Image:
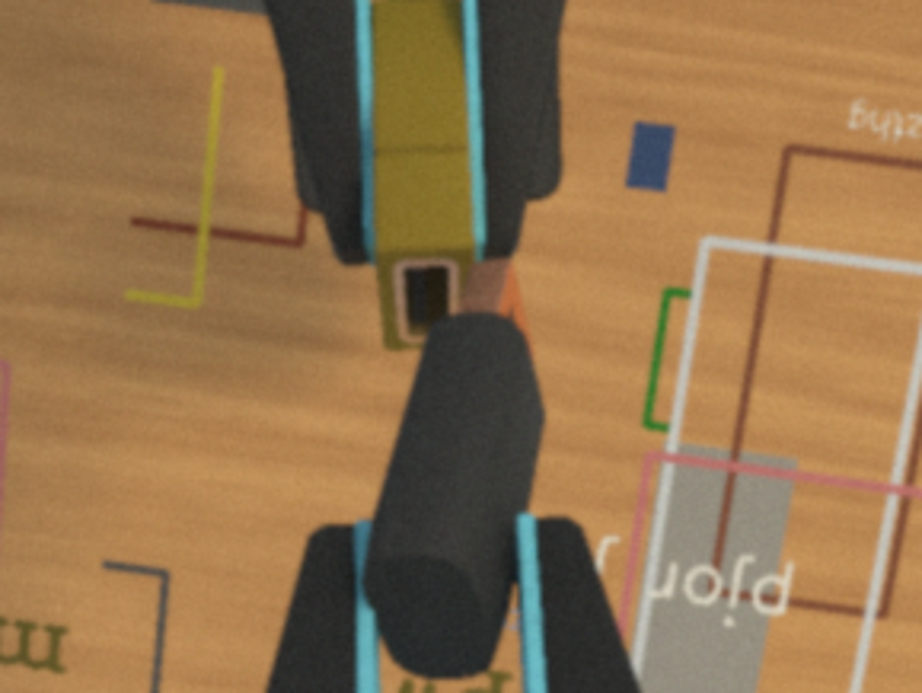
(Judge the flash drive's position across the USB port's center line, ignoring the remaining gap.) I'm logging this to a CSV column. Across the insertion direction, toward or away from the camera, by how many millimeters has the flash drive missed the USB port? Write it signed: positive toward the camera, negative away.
8
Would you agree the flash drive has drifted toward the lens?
Yes
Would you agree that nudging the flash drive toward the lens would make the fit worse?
Yes
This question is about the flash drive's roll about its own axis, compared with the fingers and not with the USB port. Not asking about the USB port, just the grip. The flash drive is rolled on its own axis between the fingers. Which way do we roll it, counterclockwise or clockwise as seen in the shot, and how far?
Clockwise, 13°
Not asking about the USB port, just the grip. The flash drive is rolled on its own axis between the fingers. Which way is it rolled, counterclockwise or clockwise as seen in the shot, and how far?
Counterclockwise, 13°
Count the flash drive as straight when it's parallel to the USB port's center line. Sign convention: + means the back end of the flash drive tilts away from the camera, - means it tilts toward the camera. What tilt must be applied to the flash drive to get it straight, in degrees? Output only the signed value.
+18
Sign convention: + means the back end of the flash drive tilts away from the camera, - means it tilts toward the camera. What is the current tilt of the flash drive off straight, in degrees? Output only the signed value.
-18
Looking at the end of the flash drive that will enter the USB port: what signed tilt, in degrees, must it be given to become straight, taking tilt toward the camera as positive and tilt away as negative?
18°
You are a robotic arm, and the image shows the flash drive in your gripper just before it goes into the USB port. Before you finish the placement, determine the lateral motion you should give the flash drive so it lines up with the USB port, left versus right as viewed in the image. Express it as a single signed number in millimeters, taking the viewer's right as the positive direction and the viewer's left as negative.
-8 mm
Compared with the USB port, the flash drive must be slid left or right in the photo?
Left
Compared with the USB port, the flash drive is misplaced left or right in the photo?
Right
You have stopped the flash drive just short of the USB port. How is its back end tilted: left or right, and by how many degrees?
Left, 11°
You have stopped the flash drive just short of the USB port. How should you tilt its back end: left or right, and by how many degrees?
Right, 11°
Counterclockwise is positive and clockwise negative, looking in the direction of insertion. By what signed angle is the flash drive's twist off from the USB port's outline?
+15°
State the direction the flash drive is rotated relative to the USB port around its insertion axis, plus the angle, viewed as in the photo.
counterclockwise, 15°
